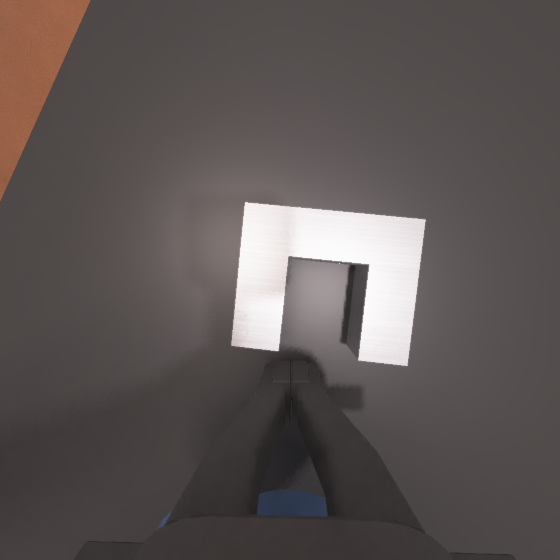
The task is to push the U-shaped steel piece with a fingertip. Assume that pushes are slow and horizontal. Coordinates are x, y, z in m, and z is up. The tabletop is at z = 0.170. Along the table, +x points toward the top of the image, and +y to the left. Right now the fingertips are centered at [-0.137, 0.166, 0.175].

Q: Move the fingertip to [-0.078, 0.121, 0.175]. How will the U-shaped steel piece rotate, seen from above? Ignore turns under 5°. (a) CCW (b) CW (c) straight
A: a
